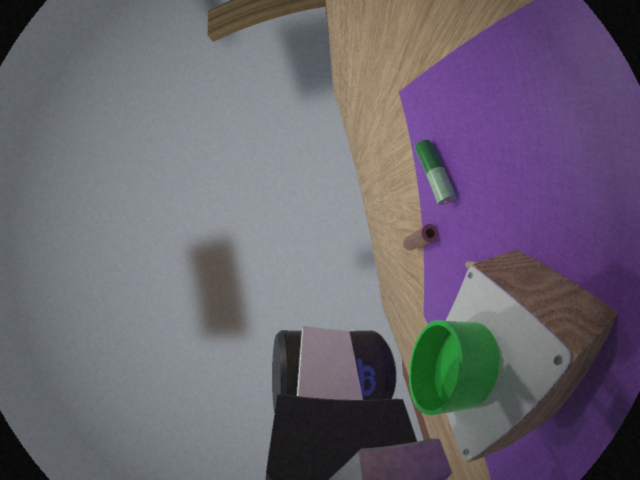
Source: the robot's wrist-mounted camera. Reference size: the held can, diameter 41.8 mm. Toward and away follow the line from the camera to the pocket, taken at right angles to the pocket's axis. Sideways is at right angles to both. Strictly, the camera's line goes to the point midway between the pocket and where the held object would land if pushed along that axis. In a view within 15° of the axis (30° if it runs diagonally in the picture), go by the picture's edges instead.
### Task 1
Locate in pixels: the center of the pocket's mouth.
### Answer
(431, 367)
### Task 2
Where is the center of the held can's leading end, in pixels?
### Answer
(373, 372)
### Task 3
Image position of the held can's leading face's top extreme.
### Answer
(371, 334)
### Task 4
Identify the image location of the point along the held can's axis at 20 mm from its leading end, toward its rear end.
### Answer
(334, 376)
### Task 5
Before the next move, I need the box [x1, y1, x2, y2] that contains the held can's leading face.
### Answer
[357, 334, 396, 408]
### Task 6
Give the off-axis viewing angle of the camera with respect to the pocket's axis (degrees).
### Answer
57
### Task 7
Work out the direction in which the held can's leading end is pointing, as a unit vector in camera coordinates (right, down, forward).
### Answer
[0.97, 0.12, 0.23]
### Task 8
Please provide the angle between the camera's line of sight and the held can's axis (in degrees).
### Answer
61
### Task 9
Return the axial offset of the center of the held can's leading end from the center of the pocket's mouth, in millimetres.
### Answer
33.5
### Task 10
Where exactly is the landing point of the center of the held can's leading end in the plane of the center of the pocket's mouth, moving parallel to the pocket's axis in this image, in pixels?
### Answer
(433, 372)
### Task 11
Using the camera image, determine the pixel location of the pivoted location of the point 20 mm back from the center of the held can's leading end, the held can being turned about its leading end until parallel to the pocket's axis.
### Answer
(332, 368)
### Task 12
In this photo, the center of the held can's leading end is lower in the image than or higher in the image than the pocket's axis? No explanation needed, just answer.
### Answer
lower
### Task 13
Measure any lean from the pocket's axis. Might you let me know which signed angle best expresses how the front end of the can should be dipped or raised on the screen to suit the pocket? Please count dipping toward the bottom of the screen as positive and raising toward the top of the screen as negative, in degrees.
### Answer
+10°
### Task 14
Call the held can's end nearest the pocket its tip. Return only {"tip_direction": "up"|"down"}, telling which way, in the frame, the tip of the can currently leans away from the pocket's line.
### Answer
{"tip_direction": "up"}
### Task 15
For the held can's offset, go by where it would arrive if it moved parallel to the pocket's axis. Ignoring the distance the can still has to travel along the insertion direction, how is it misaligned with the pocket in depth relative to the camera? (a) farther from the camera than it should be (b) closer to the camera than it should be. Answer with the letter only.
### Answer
b
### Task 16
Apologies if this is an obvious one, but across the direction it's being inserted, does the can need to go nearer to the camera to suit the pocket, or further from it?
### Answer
further
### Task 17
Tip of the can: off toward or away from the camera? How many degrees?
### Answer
Away, 10°
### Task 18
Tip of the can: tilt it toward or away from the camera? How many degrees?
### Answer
Toward, 10°
